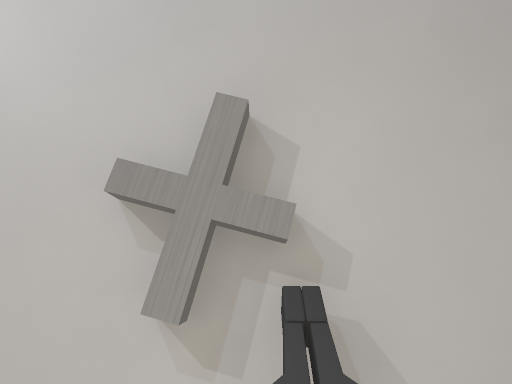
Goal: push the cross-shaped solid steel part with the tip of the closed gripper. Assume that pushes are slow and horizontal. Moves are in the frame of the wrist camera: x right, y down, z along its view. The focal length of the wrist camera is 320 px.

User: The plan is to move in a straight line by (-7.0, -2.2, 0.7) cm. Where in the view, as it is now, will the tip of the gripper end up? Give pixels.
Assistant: (130, 240)

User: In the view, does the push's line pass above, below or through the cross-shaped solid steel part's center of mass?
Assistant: Below it

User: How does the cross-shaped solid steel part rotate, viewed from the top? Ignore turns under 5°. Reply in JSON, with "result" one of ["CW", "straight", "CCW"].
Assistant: {"result": "CW"}
